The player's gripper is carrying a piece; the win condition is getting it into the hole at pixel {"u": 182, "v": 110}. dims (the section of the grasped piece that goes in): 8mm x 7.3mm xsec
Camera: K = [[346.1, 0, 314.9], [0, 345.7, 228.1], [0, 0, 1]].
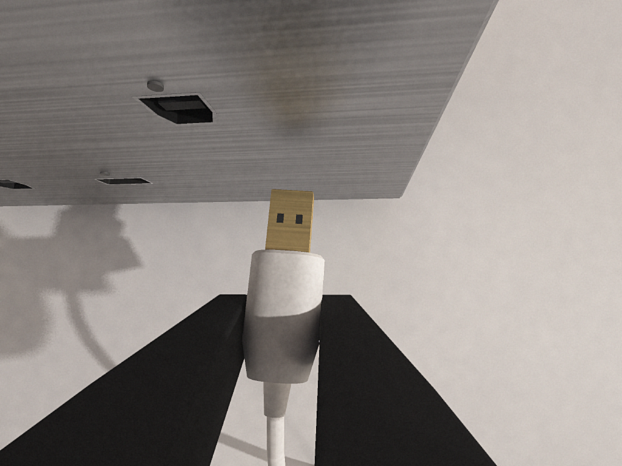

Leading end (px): (294, 195)
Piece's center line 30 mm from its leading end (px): (279, 353)
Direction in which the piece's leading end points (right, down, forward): [0.07, -0.97, 0.23]
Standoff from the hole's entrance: 8.0 mm
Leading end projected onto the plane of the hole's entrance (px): (294, 157)
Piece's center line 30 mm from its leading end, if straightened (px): (291, 352)
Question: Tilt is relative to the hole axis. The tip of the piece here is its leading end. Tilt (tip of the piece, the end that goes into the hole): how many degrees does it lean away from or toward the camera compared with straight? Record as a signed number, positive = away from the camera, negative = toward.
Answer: 3°
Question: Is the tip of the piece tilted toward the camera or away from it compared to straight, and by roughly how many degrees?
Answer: Away from the camera, 3°
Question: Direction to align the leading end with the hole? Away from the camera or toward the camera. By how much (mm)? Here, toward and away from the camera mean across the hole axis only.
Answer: Toward, 15.5 mm
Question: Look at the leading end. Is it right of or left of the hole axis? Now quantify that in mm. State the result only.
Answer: Right, 19.3 mm
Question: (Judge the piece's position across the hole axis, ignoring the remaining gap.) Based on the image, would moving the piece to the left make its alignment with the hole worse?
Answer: No
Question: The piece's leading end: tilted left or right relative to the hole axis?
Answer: Right
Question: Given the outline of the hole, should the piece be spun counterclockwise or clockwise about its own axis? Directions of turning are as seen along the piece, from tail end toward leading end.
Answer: Counterclockwise
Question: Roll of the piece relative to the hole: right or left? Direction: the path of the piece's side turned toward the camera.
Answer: Right
